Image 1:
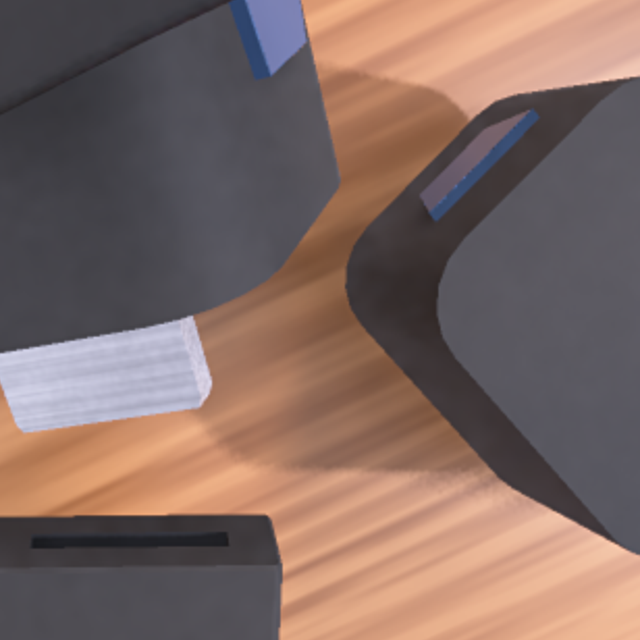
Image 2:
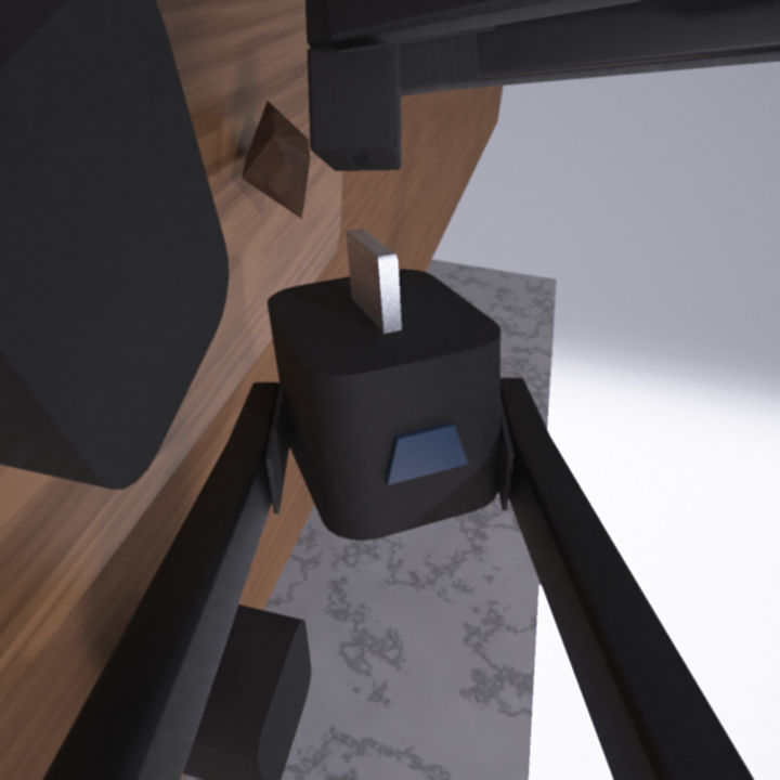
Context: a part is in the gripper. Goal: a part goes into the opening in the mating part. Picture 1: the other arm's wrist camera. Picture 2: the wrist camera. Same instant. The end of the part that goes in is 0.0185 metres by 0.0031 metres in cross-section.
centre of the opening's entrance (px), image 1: [129, 539]
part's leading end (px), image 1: [114, 413]
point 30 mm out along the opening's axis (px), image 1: [125, 214]
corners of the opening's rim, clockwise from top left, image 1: [31, 533], [227, 531], [229, 546], [29, 548]
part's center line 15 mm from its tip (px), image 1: [60, 252]
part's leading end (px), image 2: [369, 241]
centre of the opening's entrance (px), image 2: [360, 162]
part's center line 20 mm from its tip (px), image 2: [378, 348]
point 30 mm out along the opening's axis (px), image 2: [364, 342]
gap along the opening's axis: 12.9 mm
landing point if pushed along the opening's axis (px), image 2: [368, 162]
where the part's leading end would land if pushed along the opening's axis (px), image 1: [117, 545]
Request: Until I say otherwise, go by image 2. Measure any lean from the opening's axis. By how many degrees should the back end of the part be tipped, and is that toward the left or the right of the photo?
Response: 3°, toward the left.
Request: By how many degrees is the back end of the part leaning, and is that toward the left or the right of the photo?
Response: 3°, toward the right.
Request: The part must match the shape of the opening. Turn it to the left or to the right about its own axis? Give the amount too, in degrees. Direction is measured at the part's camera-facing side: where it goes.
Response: 22° left
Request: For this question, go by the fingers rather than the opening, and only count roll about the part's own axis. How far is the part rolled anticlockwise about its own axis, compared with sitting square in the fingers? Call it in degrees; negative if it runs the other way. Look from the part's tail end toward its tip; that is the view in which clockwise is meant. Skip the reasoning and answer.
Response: -19
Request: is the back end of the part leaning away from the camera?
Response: yes
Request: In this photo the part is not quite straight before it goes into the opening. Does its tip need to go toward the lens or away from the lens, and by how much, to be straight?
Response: Away from the lens, 17°
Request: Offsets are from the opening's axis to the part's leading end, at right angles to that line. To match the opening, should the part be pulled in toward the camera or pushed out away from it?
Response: Pulled in
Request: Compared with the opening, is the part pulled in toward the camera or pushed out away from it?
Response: Pushed out
